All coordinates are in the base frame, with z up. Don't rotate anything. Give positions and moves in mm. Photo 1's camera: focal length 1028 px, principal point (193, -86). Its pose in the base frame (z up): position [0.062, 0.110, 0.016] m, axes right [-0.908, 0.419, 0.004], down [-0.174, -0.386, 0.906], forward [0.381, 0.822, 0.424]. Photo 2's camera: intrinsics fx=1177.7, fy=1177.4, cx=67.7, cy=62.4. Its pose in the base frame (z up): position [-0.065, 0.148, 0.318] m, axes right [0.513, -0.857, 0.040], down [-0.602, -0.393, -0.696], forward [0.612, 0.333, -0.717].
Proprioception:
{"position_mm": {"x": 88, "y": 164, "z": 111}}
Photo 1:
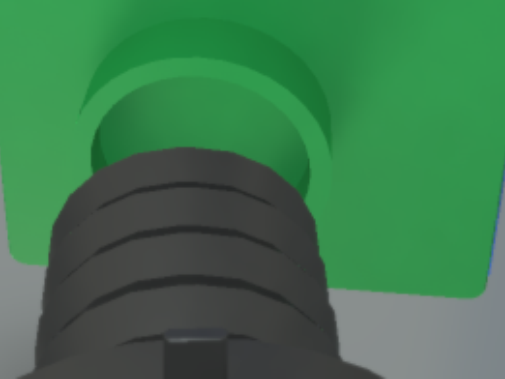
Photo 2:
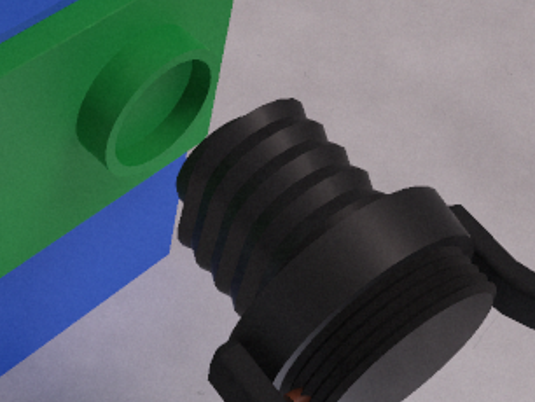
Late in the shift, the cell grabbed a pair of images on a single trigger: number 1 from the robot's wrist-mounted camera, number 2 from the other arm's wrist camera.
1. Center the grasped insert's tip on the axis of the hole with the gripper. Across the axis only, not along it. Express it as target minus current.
{"x": 0, "y": 0, "z": -2}
